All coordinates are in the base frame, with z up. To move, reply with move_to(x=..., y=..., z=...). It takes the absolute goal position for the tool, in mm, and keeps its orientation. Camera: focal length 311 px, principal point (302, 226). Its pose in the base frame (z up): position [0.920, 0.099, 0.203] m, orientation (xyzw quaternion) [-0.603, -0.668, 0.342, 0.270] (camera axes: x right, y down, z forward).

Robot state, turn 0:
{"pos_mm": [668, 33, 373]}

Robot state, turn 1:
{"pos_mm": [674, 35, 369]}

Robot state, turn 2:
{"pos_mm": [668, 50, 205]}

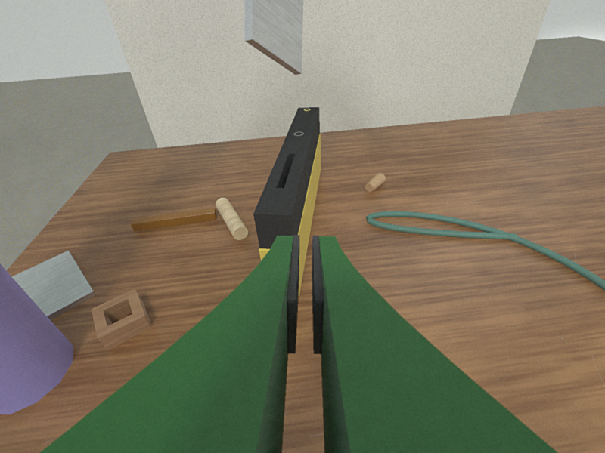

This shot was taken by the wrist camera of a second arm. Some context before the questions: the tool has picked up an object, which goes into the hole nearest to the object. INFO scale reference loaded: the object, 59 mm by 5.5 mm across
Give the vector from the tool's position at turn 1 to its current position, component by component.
[-6, 15, -164]

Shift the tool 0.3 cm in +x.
move_to(x=671, y=50, z=205)
